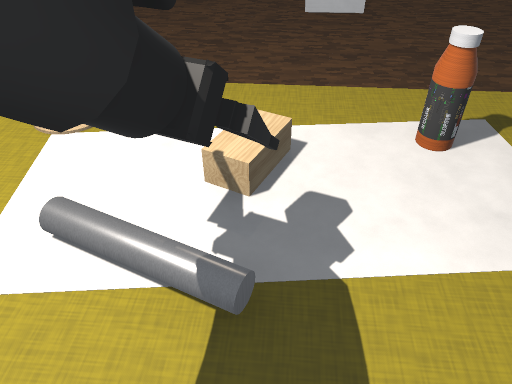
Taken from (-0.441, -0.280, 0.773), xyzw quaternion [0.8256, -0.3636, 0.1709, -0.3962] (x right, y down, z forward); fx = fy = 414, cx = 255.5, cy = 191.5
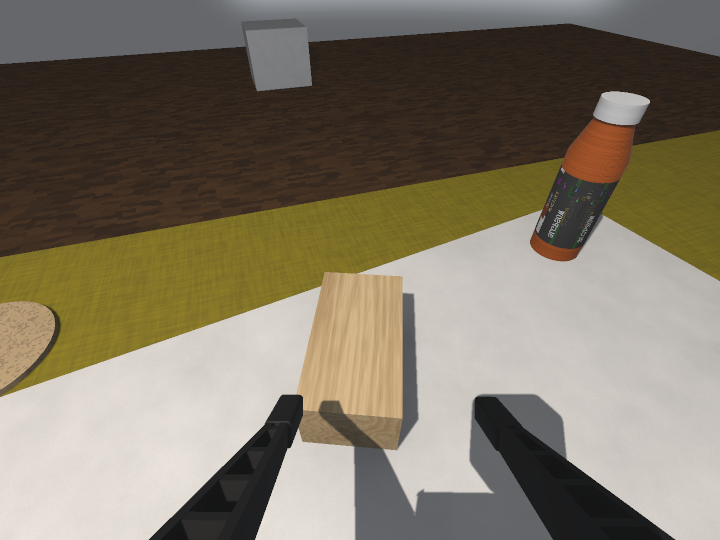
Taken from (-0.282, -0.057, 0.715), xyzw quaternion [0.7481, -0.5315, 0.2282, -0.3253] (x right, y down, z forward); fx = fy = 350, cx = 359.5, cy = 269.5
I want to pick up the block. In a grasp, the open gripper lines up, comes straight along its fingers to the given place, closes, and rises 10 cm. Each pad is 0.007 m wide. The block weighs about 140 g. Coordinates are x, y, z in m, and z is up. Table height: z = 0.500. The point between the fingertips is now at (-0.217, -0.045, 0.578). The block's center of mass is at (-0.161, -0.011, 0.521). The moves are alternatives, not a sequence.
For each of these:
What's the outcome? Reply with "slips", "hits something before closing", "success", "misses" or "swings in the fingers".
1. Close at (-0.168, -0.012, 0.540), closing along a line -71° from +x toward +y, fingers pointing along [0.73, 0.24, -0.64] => success
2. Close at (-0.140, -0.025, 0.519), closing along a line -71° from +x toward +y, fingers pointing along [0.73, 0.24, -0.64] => hits something before closing
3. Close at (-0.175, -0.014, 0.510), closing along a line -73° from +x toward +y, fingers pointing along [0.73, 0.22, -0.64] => success
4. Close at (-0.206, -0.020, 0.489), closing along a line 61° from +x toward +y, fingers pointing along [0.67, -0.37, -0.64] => hits something before closing
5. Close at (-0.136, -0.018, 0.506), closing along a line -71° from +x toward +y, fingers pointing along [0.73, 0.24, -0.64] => hits something before closing
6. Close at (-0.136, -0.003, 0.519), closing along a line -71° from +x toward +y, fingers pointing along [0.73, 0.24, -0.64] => success
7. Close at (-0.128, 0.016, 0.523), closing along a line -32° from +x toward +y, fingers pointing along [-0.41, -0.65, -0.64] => slips
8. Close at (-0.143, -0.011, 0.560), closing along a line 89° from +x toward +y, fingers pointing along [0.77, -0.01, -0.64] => misses
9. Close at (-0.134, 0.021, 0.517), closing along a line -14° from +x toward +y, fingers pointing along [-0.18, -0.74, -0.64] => slips
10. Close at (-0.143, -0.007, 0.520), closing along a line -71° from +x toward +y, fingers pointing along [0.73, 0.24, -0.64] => success
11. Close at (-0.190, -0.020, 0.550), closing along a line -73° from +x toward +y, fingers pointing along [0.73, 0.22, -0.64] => misses
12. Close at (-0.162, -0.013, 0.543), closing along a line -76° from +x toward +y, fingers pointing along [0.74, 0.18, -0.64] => success
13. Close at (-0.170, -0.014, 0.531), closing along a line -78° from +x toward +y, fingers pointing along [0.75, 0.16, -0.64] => success
